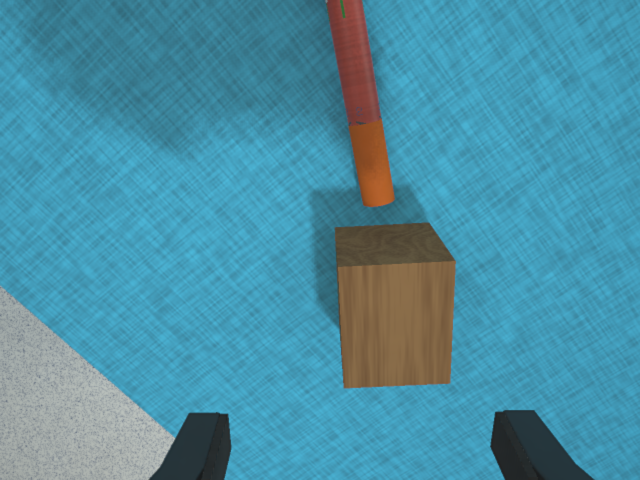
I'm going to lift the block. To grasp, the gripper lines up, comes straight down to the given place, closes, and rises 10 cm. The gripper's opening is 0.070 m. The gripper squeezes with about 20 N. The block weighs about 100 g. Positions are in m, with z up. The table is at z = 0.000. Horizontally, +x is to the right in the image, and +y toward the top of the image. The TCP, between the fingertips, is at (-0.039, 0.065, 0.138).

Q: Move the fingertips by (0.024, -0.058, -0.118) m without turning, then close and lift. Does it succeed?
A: No.

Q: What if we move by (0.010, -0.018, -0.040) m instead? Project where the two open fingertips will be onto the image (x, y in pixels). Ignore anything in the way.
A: (281, 390) and (476, 388)

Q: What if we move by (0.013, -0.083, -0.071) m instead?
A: (296, 463) and (446, 462)
